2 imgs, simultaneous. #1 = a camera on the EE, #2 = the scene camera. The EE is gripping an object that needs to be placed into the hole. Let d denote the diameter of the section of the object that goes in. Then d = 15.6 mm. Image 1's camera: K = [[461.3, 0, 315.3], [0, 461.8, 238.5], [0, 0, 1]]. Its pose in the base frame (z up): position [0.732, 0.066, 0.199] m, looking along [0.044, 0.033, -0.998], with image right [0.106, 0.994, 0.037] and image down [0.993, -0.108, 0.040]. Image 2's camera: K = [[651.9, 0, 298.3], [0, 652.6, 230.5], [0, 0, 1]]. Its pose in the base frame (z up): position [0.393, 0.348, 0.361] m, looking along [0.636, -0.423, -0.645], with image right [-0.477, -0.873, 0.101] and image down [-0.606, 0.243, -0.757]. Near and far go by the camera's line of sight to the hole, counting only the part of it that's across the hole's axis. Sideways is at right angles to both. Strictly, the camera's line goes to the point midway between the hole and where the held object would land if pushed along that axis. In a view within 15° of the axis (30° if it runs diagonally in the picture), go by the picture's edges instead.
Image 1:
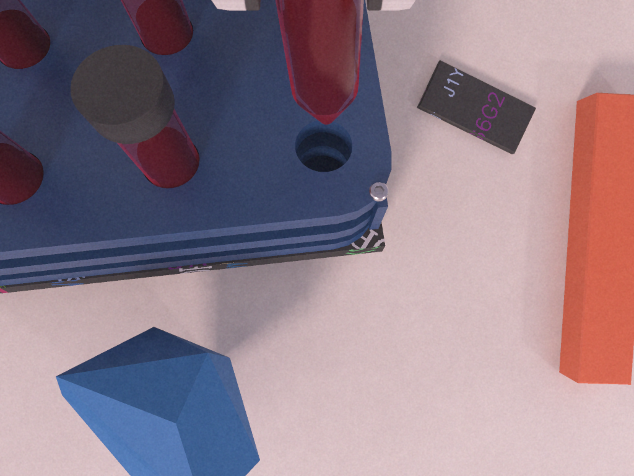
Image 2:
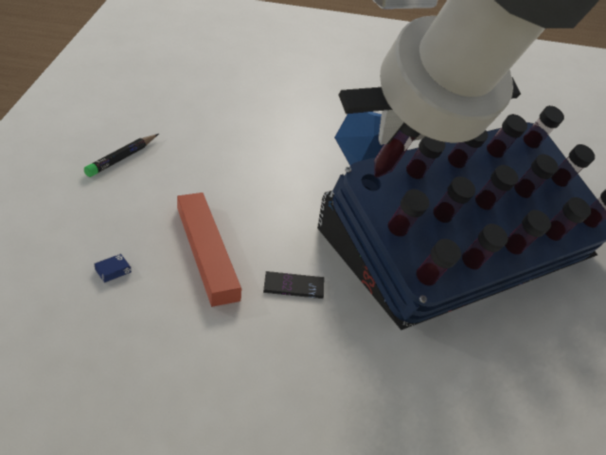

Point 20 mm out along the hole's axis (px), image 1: (325, 106)
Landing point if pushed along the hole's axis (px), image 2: (371, 184)
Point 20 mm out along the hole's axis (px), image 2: (380, 166)
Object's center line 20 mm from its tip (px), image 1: (323, 68)
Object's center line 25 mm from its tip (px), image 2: (390, 155)
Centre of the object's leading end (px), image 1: (326, 117)
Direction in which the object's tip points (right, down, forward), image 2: [-0.30, 0.53, 0.79]

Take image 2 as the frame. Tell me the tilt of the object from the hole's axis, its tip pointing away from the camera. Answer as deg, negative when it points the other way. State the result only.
-2

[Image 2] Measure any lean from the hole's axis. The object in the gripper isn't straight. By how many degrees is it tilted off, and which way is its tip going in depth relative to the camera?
2°, tip toward the camera

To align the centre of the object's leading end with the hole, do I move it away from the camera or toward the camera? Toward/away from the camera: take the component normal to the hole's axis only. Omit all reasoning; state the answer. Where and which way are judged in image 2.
Away

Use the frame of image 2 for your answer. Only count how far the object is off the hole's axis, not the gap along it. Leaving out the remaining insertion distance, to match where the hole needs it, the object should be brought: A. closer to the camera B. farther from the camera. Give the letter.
B
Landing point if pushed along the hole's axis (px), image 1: (325, 139)
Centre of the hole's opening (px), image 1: (323, 145)
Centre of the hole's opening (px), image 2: (371, 182)
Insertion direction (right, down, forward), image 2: [-0.25, 0.53, 0.81]

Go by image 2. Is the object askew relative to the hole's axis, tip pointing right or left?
Left
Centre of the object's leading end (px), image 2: (376, 175)
